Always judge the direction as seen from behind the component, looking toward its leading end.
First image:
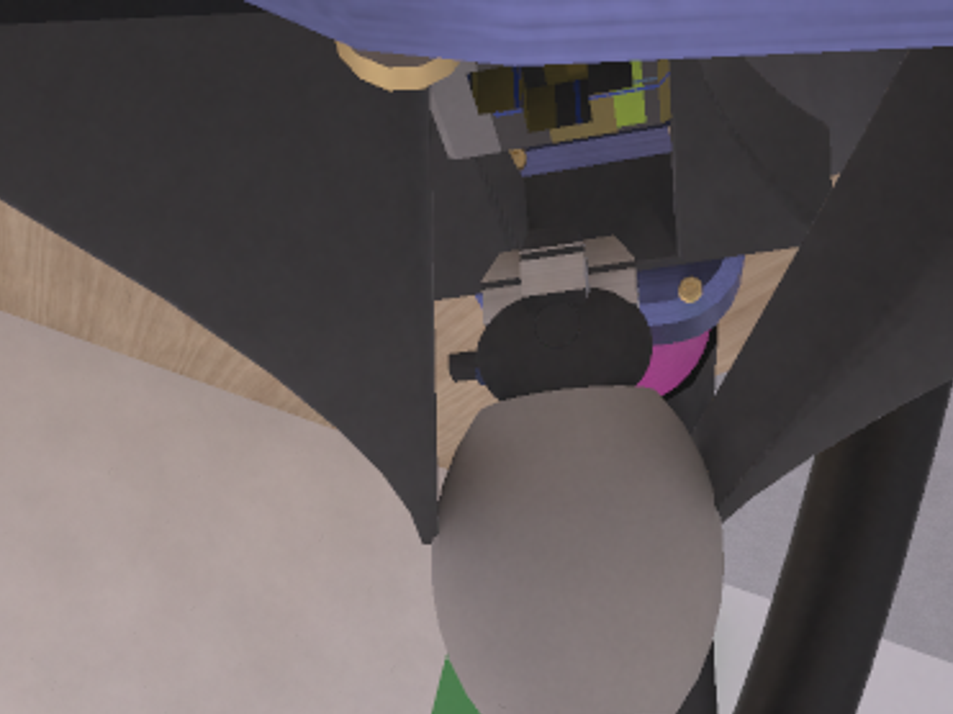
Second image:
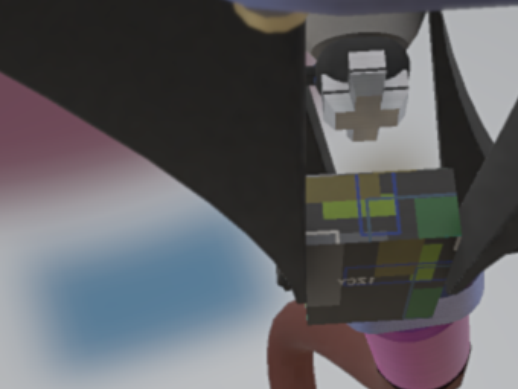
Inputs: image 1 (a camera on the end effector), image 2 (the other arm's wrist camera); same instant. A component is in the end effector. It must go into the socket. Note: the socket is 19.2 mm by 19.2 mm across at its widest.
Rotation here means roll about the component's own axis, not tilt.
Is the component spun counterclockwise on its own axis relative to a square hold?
yes
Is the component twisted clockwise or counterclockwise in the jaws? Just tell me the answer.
counterclockwise
